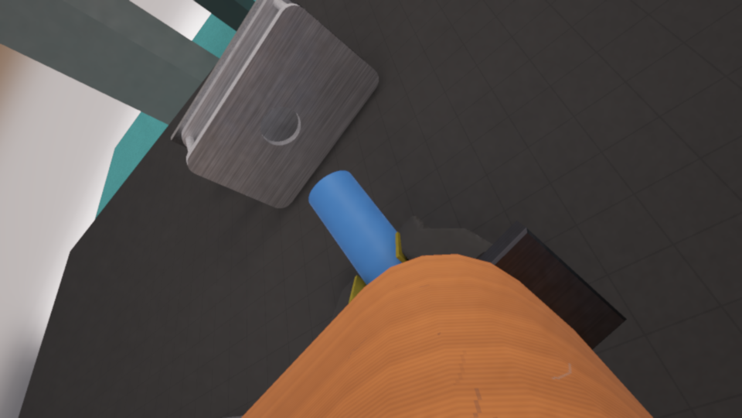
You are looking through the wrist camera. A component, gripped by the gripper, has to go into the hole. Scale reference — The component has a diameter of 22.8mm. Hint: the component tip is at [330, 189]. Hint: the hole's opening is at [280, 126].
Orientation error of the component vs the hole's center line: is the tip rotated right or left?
left
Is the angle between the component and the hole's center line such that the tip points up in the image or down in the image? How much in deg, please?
18.5° up
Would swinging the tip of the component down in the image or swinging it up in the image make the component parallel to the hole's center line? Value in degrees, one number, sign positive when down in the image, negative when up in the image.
18.5
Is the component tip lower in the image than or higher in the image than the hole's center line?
higher
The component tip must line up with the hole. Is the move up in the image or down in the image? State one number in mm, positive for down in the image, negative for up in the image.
4.3
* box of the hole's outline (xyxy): [260, 106, 300, 145]
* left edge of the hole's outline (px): [260, 130]
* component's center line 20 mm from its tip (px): [355, 221]
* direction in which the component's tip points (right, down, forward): [-0.56, -0.71, 0.42]
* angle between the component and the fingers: 58.6°
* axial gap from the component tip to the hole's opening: 81.5 mm
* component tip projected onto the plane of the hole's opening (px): [282, 119]
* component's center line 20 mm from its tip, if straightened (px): [347, 214]
